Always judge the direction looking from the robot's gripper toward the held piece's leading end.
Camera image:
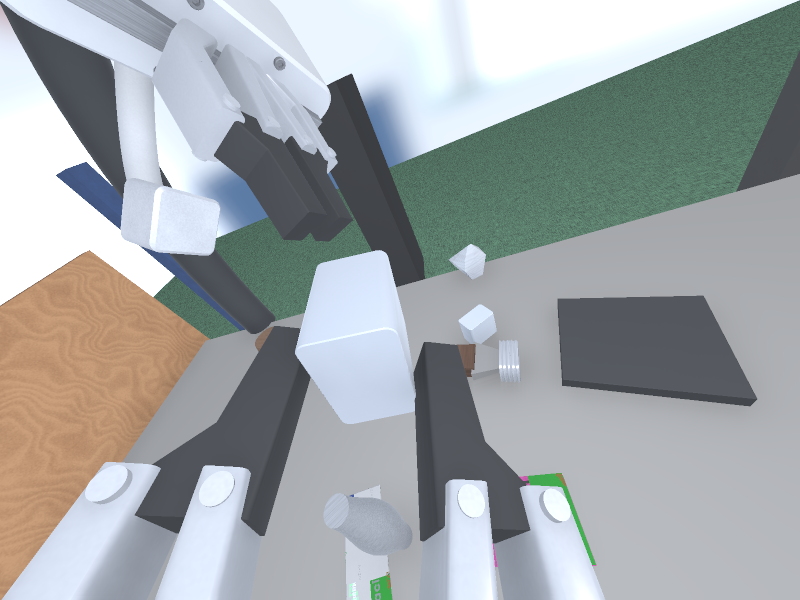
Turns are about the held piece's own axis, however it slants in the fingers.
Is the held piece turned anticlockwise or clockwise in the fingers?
Anticlockwise

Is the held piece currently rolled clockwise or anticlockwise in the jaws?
Anticlockwise
